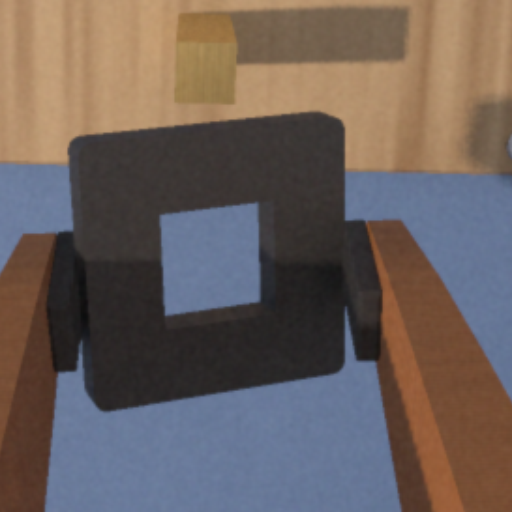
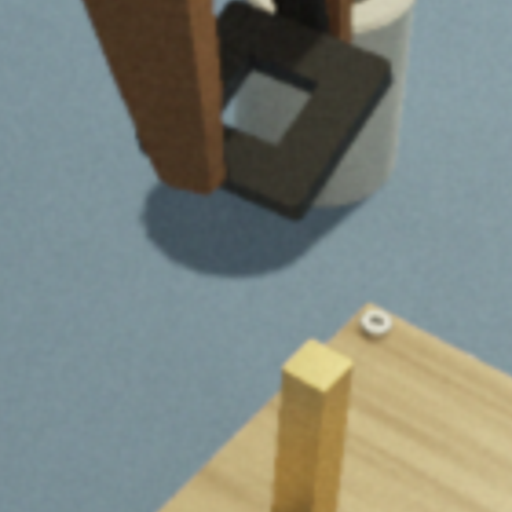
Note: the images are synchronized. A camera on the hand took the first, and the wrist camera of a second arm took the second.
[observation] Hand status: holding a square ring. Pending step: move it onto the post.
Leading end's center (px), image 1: (205,254)
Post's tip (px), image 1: (205,73)
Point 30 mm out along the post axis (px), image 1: (207,109)
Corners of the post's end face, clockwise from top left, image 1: (175,42), (237,43), (235,104), (174,103)
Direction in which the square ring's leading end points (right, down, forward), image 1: [-0.32, -0.30, 0.90]
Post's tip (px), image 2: (317,364)
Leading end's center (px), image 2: (266,115)
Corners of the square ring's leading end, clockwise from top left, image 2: (235,13), (396,78), (299,225), (136,152)
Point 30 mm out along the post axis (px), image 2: (330,229)
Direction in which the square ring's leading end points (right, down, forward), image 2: [0.18, 0.53, 0.83]
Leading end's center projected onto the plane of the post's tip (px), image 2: (253,329)
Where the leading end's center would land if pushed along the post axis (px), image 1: (202,166)
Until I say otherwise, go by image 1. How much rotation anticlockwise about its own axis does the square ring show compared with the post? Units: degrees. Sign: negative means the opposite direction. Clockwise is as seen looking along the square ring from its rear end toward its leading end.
3.7
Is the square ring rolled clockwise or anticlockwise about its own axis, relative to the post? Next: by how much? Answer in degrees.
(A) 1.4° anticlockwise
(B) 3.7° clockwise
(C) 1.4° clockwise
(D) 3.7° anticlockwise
D
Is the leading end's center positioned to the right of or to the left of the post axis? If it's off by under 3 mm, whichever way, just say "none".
none
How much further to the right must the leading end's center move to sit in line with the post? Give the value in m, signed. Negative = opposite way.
0.0003
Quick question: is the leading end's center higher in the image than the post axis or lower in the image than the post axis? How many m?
0.0131 m lower
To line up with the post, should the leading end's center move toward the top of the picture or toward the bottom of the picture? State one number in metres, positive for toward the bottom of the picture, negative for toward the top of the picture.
-0.0131
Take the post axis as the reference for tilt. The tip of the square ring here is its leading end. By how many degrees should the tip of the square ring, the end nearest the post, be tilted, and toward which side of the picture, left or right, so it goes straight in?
19.2° to the right
